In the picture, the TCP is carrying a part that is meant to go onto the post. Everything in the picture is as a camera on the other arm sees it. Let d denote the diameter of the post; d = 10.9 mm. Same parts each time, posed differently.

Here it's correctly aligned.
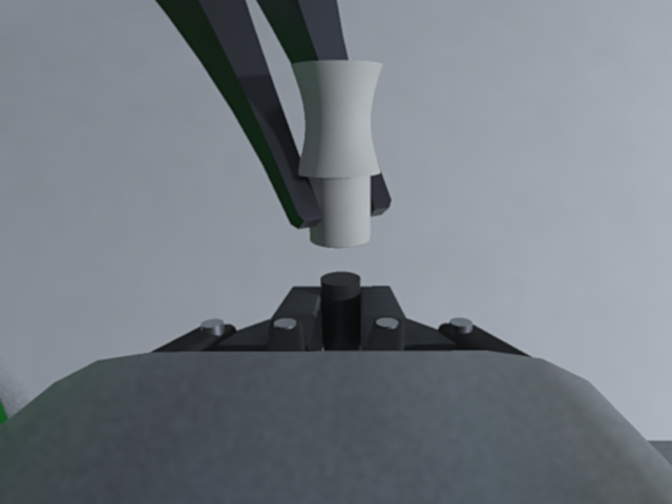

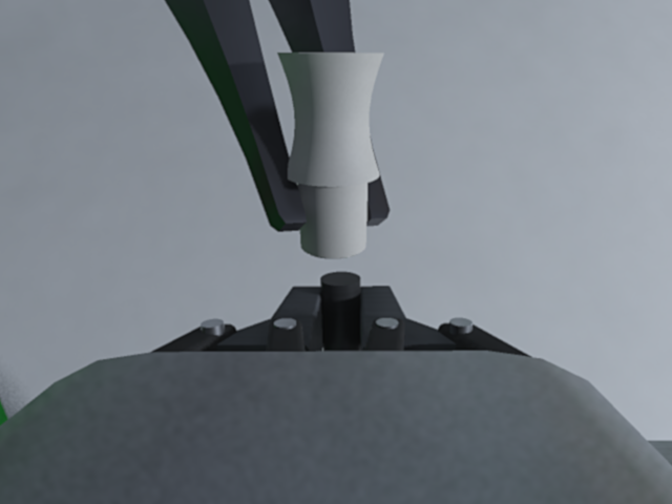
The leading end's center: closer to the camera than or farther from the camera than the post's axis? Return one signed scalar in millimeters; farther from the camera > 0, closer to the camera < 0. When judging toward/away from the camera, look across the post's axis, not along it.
-9
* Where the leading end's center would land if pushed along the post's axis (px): (334, 291)
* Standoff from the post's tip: 12 mm

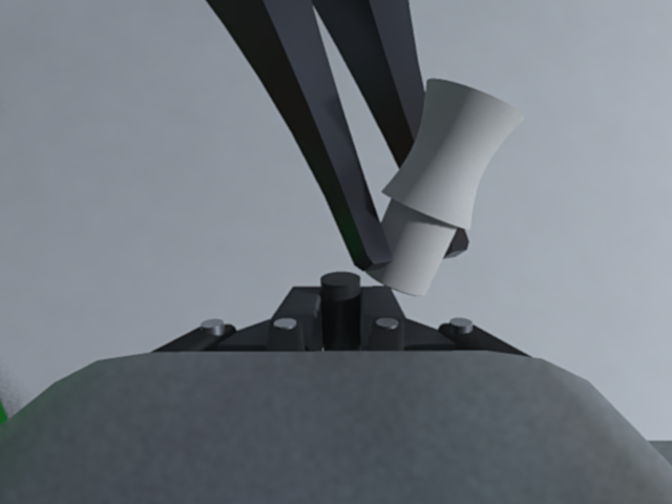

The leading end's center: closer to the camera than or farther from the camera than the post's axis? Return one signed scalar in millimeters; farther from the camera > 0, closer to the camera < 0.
-17
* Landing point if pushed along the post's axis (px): (393, 303)
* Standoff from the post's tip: 6 mm

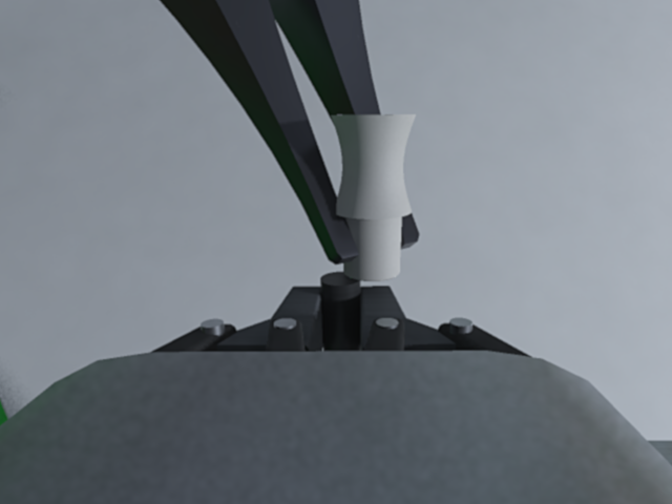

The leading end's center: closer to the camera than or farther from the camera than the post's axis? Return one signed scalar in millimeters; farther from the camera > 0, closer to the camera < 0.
+5
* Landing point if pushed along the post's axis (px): (371, 272)
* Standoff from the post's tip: 0 mm

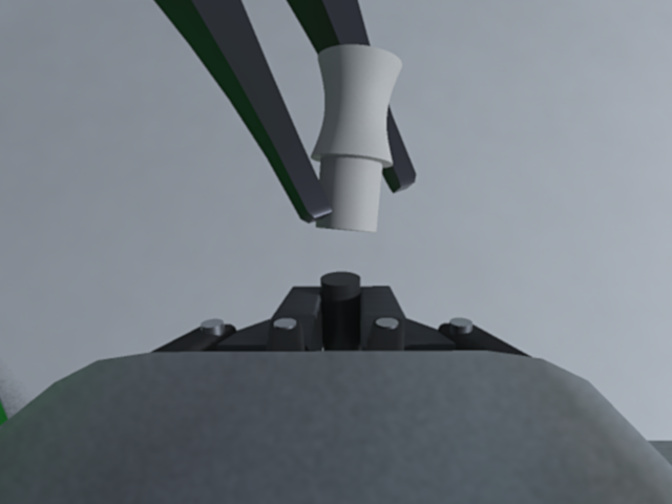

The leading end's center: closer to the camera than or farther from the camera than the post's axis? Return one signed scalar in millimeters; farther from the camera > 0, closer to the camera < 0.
-1
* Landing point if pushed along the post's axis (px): (346, 279)
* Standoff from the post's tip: 13 mm

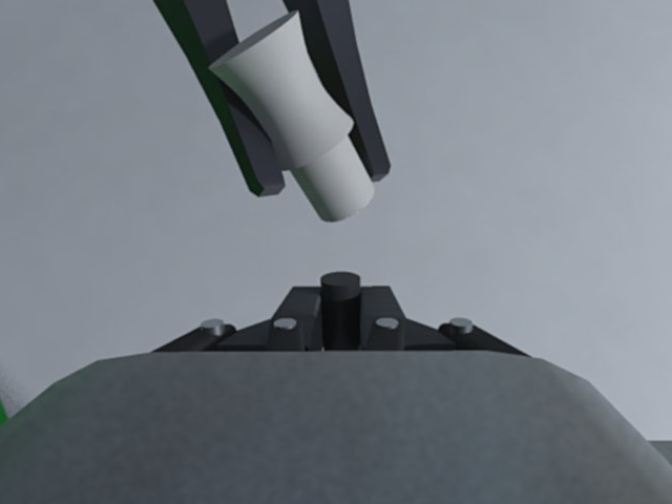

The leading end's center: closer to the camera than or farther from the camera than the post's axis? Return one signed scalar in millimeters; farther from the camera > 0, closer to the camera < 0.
-1
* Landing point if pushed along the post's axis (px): (347, 278)
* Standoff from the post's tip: 21 mm
